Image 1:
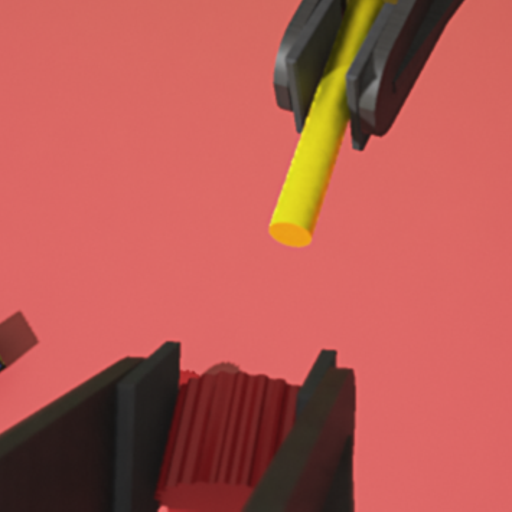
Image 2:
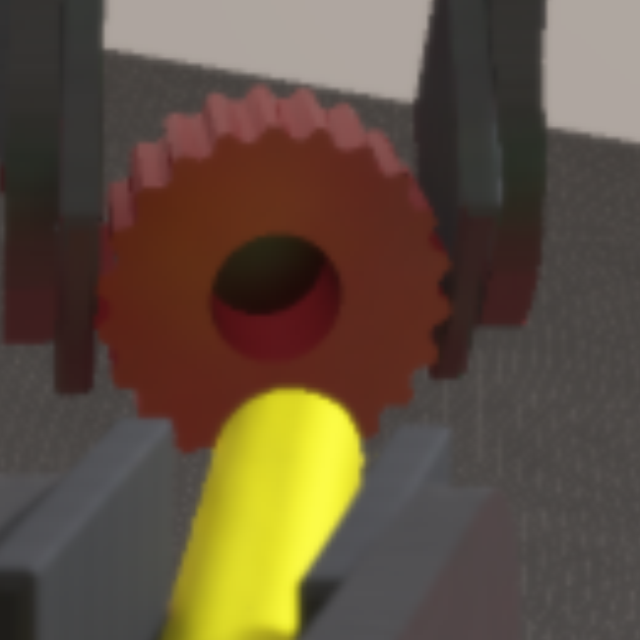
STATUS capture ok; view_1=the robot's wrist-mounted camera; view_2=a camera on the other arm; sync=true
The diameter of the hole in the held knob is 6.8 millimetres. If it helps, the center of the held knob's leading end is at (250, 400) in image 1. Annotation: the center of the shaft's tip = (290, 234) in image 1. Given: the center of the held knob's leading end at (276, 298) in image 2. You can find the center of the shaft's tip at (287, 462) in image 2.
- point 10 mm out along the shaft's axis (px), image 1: (270, 294)
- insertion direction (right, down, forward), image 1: [0.18, -0.74, 0.64]
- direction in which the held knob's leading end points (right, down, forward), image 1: [0.06, -0.77, 0.63]
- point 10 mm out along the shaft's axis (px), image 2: (301, 399)
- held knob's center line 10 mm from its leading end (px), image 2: (264, 258)
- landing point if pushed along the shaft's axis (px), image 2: (236, 442)
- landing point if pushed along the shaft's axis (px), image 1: (304, 233)
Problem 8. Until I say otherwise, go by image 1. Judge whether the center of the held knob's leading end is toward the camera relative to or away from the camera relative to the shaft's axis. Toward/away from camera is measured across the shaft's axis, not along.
toward
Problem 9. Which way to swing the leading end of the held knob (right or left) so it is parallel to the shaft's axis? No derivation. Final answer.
right
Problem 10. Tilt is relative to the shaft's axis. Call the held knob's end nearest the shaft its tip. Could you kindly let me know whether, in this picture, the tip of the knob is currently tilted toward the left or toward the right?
The tip is tilted toward the left.
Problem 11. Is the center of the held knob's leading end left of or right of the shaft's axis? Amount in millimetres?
right, 1.9 mm
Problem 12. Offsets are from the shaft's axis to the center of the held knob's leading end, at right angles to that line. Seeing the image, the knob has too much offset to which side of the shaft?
The right
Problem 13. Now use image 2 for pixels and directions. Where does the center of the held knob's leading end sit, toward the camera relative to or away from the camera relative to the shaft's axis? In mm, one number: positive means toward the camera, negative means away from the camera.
0.4
